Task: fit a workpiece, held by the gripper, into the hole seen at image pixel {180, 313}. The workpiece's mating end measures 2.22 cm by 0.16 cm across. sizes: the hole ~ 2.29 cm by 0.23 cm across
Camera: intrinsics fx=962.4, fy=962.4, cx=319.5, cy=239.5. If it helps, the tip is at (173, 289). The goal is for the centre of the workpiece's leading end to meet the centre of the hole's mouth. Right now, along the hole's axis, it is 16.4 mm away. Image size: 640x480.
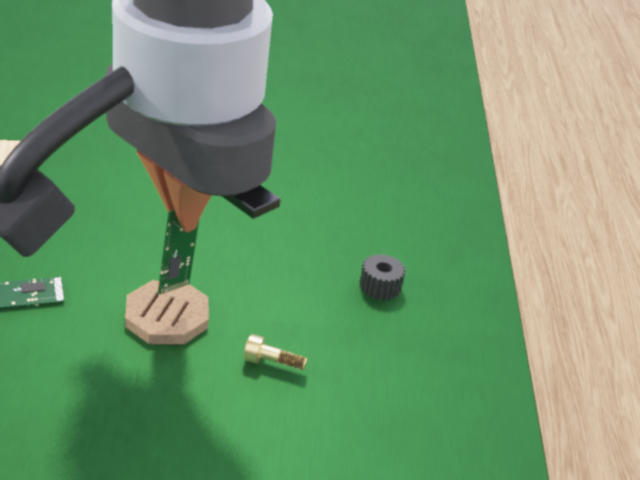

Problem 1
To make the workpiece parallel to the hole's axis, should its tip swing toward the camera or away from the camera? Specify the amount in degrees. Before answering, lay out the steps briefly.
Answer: If it were straight, the workpiece would be seen about 50° from end-on
It's seen about 56° from end-on
Its tail end leans 56 - 50 = 6° away from the camera, so its tip points toward the camera
So: away, 6 deg
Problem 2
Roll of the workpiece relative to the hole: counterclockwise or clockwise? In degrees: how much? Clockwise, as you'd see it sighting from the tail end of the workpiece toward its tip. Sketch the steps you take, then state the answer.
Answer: Across its tip, its midline runs from (158, 295) to (188, 284)
Matched to the hole, that would run from (165, 299) to (180, 280)
So it's rolled about 28° clockwise
So: clockwise, 28 deg
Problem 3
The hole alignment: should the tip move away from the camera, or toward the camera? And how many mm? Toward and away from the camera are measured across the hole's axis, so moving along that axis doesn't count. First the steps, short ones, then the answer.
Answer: Tip at (173, 289), hole at (180, 313)
Gap along the axis ≈ 16.4 mm
Pushed straight in, it lands at (172, 311)
Its miss has a component of 1.8 px away from the camera
Scale that way ≈ 1.15 px/mm
Offset = 1.8 / 1.15 = 1.6 mm
So: toward, 1.6 mm
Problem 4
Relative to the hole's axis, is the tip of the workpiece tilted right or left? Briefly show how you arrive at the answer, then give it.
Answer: Tip at (173, 289)
30 mm back along its center line: (179, 244)
If it were straight, that would be at (175, 248)
The difference has a component of 4.7 px right
At about 1.83 px/mm, that's 4.7 / 1.83 = 2.6 mm
Its tail end leans asin(2.6 / 30) = 5° that way, so its tip points left
So: left
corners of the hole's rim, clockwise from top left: (186, 300), (189, 301), (174, 325), (170, 324)
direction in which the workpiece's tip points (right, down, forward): [-0.19, 0.85, 0.49]
